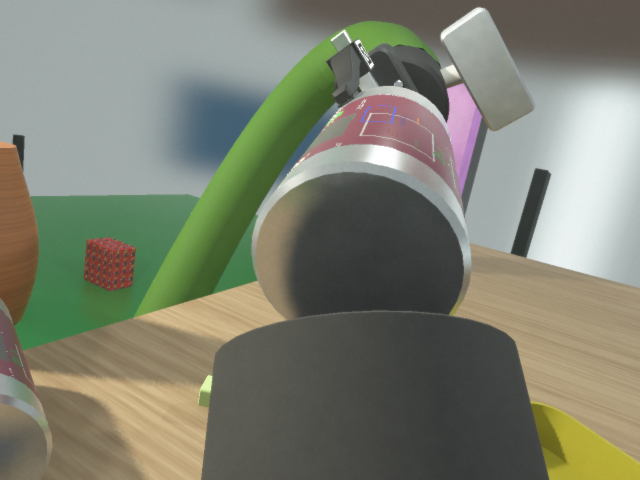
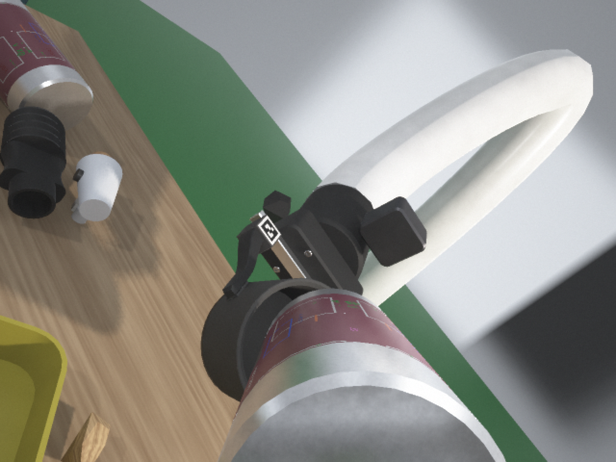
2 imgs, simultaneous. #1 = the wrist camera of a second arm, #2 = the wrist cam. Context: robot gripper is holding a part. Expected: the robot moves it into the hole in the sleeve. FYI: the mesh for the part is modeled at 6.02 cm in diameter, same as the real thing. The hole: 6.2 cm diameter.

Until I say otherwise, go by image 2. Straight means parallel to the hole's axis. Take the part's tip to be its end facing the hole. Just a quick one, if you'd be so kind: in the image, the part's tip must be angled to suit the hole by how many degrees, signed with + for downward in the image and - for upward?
+16.0°
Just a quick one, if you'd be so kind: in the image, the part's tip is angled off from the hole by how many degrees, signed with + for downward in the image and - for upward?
-16.0°
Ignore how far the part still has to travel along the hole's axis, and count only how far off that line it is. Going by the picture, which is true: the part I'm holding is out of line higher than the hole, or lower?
lower
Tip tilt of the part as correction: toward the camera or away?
As correction, the tip should be tilted 29.1° toward the camera.
